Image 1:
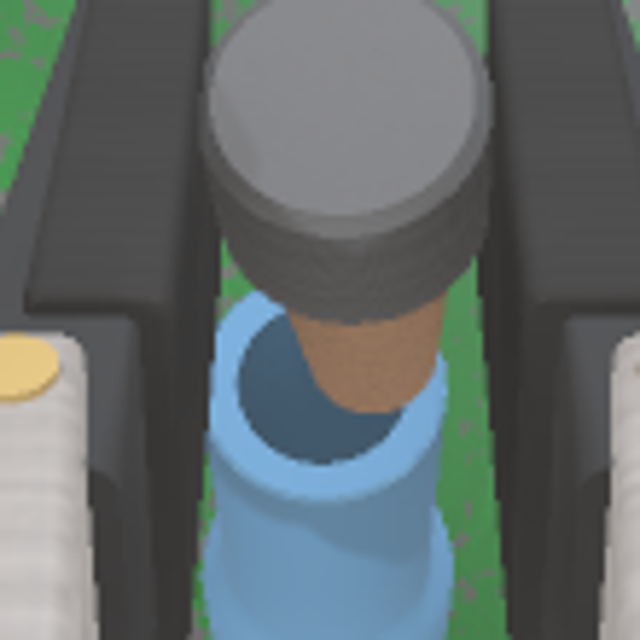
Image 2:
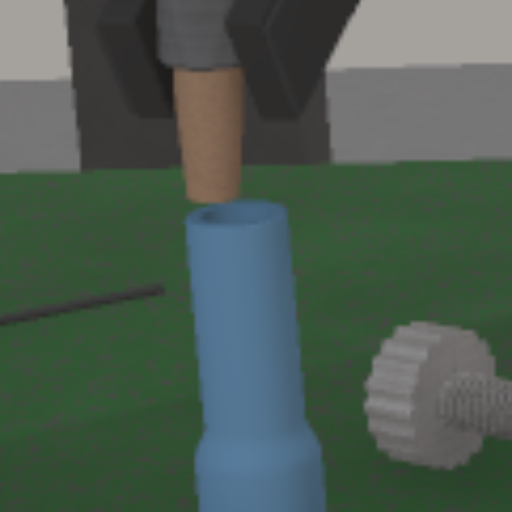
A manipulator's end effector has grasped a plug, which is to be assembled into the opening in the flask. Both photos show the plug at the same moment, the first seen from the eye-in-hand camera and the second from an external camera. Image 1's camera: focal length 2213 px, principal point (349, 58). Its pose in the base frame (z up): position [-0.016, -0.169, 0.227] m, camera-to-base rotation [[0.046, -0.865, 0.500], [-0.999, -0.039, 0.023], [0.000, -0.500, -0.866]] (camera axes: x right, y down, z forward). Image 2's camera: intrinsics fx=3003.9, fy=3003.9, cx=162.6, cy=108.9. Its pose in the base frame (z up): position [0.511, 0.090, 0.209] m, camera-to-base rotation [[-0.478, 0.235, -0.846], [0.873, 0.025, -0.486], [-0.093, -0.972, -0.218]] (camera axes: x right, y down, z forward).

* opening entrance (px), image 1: (322, 382)
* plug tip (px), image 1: (373, 353)
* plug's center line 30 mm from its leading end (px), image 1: (351, 170)
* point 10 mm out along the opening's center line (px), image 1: (321, 330)
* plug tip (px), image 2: (213, 196)
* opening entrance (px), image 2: (235, 213)
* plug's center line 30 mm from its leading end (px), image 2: (207, 35)
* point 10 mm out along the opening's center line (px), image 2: (231, 160)
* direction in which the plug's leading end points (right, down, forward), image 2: [0.04, 0.97, 0.24]
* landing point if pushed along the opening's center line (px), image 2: (215, 214)
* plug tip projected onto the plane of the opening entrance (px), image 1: (372, 371)

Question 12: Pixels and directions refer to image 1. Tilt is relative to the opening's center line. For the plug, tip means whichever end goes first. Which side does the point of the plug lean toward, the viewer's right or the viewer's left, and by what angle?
The viewer's right, 3°

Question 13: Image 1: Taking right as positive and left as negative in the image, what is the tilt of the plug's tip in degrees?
3°

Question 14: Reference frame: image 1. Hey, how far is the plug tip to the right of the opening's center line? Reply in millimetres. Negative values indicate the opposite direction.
4

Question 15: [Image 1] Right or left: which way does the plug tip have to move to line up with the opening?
left

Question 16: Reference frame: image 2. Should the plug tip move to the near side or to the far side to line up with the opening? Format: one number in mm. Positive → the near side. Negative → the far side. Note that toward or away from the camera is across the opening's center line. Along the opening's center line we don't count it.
1

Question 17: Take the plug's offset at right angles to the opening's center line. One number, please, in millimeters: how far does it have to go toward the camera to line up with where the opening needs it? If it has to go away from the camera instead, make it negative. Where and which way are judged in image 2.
+1 mm
